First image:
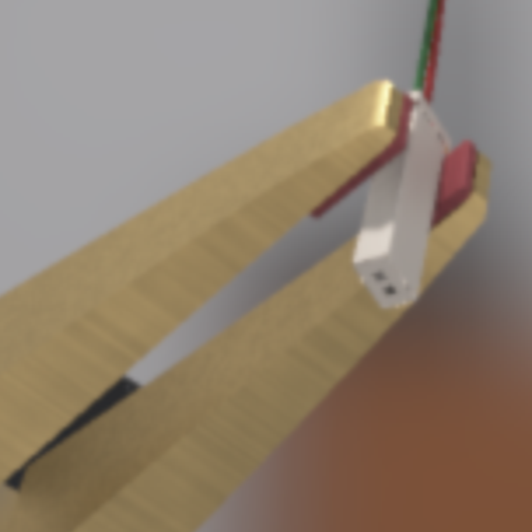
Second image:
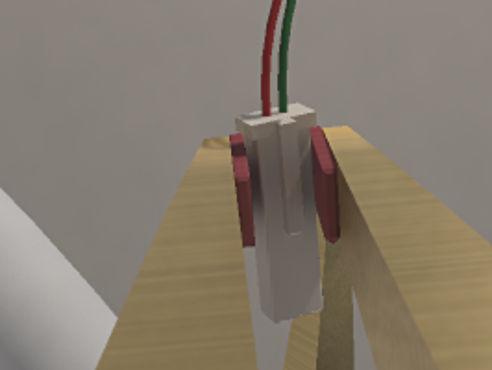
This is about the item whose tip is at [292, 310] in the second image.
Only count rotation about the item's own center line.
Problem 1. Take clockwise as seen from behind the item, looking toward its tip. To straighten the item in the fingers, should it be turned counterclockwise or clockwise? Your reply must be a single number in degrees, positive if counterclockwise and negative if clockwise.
-21

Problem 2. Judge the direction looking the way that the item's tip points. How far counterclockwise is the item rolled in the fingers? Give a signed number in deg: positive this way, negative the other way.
21

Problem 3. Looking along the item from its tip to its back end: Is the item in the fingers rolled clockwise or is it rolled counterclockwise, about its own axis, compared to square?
Clockwise

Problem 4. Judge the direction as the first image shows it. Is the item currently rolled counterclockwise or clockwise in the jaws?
Clockwise
